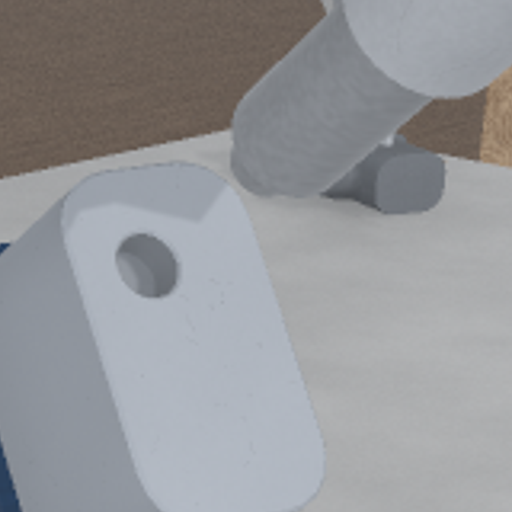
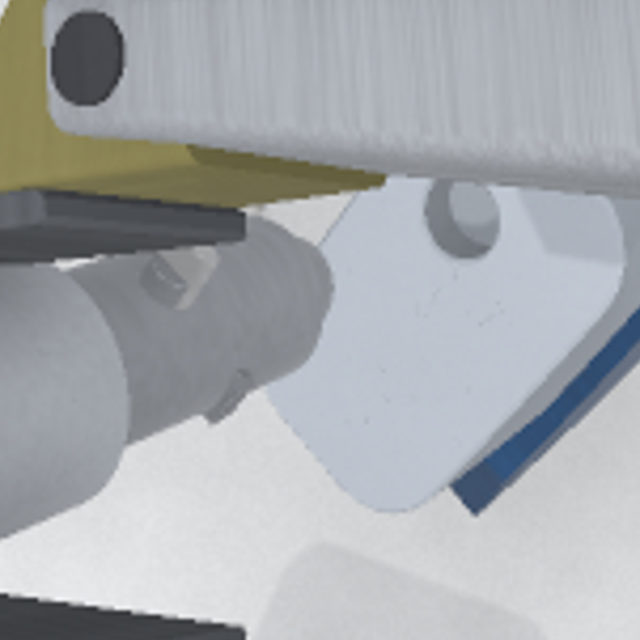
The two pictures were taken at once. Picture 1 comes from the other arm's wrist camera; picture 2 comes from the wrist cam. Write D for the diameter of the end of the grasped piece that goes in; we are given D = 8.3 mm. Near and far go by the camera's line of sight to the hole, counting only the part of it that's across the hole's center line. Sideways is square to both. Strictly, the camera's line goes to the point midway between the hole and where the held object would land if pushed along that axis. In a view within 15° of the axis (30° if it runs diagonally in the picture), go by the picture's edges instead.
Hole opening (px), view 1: [149, 264]
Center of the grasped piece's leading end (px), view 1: [260, 166]
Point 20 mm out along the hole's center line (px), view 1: [231, 197]
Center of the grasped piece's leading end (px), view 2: [296, 282]
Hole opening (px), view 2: [459, 217]
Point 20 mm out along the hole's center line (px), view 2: [361, 268]
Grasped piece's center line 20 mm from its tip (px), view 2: [153, 336]
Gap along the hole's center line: 29 mm
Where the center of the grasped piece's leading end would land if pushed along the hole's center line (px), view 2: [448, 206]
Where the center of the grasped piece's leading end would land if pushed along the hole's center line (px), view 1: [138, 265]
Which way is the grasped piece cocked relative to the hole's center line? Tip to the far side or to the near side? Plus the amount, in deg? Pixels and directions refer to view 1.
1° to the far side
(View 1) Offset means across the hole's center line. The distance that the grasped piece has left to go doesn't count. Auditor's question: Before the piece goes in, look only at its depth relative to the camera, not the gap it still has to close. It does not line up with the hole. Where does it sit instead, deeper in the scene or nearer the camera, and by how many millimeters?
Nearer the camera, 1 mm
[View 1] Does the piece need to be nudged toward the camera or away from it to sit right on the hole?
Away from it
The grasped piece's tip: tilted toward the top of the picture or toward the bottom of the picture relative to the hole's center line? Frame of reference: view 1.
Down
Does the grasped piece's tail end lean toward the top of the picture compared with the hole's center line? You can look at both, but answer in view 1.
Yes
